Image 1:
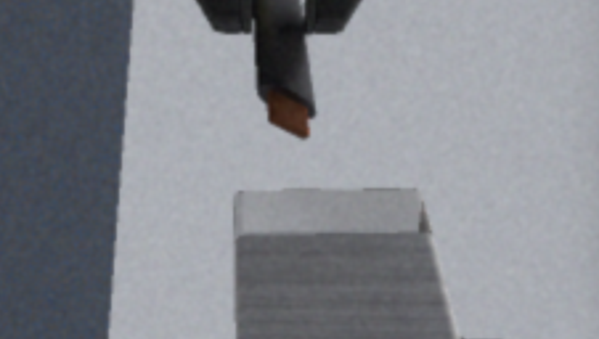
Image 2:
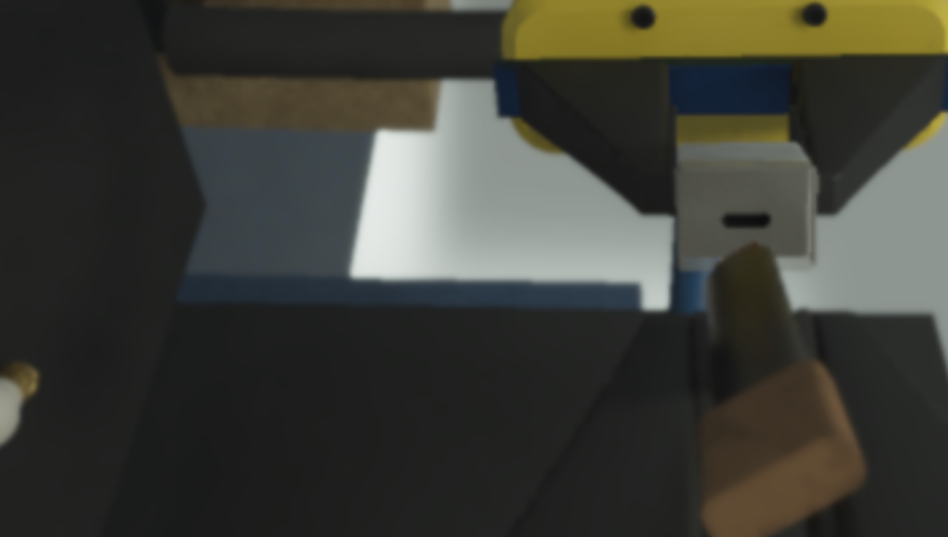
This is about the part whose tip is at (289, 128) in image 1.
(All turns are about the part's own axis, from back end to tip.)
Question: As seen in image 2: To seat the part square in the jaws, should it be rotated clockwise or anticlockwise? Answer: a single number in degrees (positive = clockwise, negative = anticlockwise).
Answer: 31
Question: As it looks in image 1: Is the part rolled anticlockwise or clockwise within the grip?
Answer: clockwise
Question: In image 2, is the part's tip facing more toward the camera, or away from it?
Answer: away
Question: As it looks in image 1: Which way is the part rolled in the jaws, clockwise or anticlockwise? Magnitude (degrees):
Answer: 31° clockwise
